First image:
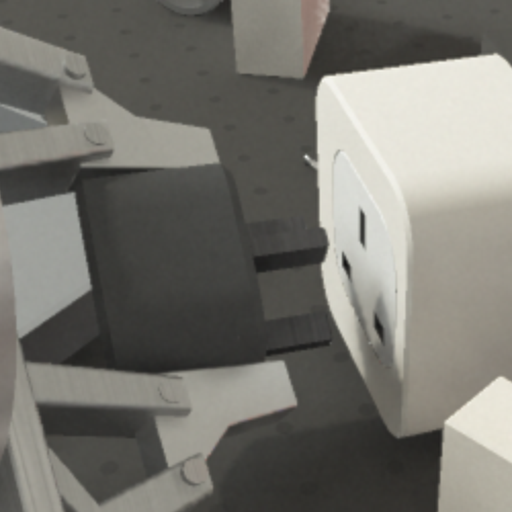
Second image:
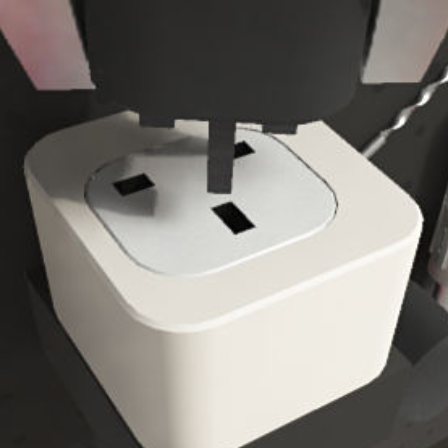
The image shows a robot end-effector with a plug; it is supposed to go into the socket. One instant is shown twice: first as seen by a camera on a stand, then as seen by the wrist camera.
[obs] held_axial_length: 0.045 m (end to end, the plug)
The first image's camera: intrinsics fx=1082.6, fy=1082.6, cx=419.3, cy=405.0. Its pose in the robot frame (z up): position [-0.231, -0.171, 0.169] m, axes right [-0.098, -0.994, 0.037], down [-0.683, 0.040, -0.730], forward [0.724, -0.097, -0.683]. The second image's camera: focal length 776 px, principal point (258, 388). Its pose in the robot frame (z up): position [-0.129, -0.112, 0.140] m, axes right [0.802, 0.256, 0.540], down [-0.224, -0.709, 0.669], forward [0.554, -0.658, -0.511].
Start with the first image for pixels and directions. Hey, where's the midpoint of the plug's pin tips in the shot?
(322, 260)

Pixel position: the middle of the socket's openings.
(362, 259)

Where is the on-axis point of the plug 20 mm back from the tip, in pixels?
(223, 275)

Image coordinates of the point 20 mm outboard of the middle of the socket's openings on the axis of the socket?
(266, 276)

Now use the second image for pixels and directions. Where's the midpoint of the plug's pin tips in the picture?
(218, 156)

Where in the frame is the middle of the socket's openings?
(211, 194)

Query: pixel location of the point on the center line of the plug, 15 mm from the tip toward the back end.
(222, 74)

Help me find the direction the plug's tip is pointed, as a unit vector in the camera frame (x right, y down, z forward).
[-0.08, 0.65, 0.76]

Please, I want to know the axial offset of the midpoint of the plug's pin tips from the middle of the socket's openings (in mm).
8

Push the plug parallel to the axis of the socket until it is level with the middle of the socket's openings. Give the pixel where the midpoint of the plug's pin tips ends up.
(218, 194)

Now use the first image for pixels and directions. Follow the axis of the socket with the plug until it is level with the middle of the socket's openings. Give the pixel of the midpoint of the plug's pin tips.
(360, 254)

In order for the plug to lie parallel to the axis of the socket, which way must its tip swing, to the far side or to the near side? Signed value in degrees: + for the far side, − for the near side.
+2

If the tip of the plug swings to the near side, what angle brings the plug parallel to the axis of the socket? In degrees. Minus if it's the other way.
-2

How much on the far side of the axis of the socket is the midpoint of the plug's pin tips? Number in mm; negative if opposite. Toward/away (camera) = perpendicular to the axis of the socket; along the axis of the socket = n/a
0

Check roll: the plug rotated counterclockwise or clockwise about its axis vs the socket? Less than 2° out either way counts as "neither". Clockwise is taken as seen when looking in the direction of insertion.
clockwise

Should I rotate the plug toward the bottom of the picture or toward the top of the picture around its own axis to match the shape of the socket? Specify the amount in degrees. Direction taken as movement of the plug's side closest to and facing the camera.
31° up

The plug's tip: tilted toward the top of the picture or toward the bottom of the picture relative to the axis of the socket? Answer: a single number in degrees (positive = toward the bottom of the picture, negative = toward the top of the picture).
+1

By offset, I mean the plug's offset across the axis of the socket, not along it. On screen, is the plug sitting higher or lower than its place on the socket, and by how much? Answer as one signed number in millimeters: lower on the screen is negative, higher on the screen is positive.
+1 mm

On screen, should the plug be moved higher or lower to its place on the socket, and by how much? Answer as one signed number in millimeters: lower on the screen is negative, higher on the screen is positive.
-1 mm

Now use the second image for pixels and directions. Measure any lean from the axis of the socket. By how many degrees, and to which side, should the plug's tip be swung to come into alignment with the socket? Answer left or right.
2 degrees, right

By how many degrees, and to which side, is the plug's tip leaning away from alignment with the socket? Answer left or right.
2 degrees, left
